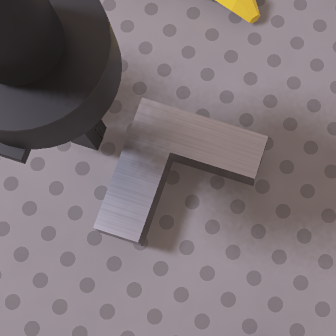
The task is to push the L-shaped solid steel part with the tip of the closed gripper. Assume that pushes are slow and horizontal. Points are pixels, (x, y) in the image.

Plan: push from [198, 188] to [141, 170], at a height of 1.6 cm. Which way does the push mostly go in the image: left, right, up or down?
left

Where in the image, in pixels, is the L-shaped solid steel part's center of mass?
[172, 162]

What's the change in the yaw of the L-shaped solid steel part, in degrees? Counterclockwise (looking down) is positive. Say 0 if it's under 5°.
-7
